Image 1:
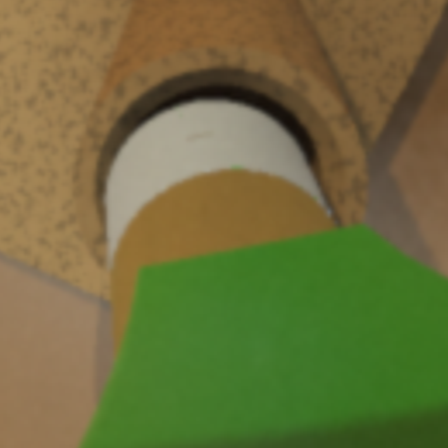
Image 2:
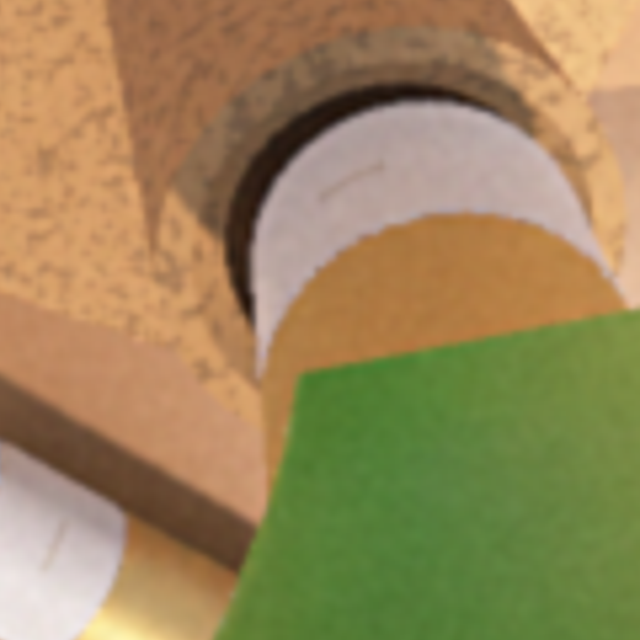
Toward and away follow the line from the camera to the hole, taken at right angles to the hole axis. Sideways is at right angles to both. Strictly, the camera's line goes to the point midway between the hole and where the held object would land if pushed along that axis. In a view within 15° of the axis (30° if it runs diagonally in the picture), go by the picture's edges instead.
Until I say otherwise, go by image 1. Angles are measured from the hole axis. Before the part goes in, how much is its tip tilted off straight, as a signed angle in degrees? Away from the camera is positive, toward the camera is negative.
-5°

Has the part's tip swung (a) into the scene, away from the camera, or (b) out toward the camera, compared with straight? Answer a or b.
b

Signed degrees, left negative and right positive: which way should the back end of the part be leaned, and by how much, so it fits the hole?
-6°

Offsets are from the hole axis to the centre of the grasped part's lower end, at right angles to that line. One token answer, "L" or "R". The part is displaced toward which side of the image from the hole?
L
